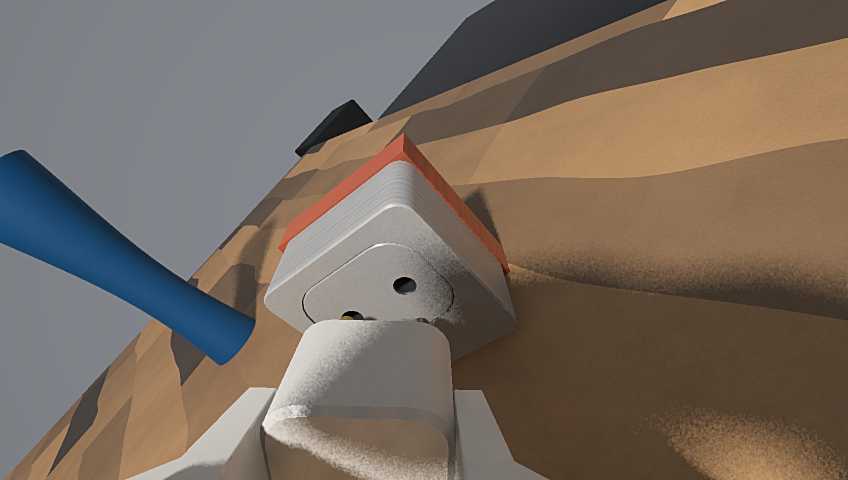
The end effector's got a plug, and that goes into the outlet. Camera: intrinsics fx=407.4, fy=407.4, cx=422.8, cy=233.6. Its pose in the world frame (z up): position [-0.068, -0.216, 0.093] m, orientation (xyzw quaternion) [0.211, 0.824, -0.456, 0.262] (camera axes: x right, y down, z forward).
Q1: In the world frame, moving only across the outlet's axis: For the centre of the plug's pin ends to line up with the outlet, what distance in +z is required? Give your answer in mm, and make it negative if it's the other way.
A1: 1.8
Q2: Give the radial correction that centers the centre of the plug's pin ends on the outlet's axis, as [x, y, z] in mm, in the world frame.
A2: [1.2, -0.1, 1.8]
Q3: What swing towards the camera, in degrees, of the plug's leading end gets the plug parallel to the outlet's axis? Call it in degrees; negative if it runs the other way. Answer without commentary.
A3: 10
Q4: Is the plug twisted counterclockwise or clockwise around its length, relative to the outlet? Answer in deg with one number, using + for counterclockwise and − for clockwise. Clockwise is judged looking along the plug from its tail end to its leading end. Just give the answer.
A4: -39
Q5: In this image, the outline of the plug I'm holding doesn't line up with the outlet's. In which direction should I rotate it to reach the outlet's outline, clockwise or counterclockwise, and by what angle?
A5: Counterclockwise, 39°.
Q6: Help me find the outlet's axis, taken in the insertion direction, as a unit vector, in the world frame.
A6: [-0.12, -0.99, 0.00]
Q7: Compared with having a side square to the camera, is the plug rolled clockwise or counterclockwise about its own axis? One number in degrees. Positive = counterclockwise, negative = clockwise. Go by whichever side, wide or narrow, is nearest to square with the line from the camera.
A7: 10
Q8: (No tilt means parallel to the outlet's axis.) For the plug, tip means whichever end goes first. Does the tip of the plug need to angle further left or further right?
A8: Further left
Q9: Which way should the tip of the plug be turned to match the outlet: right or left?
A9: Left
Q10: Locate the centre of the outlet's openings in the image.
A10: (377, 302)
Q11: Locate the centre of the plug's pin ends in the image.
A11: (384, 322)
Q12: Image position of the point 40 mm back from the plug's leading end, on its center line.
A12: (359, 464)
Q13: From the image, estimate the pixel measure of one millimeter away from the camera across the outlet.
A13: 2.7
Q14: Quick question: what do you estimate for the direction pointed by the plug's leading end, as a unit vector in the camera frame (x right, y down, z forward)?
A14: [0.02, -0.40, 0.92]
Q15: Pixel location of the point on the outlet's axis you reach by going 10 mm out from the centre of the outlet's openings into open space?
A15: (374, 330)
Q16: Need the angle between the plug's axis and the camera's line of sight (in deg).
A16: 36°
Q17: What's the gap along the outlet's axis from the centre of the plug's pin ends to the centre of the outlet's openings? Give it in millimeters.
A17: 6.7 mm
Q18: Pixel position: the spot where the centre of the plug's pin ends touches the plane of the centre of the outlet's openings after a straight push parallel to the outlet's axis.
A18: (385, 304)
